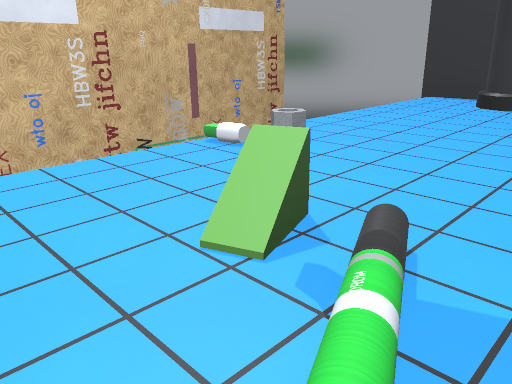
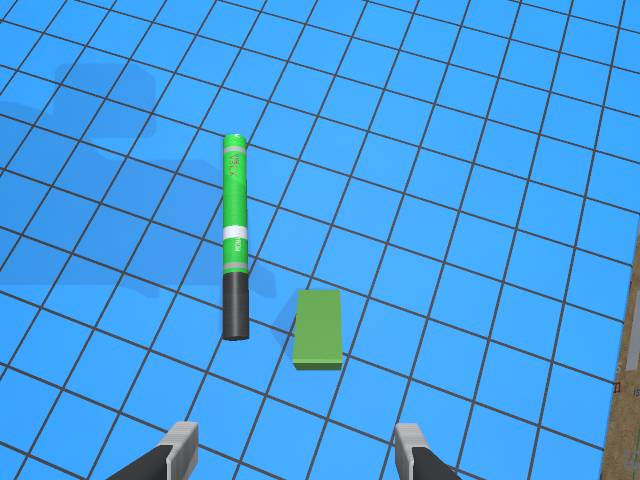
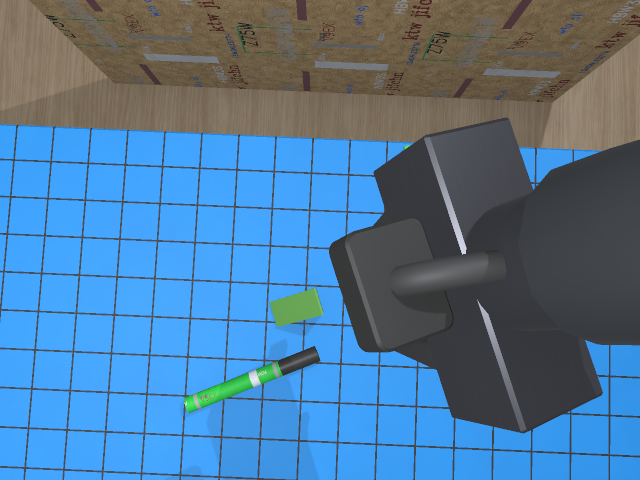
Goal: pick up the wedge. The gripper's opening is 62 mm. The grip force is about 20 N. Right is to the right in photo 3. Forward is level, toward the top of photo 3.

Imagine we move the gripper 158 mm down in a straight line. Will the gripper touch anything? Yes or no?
Yes
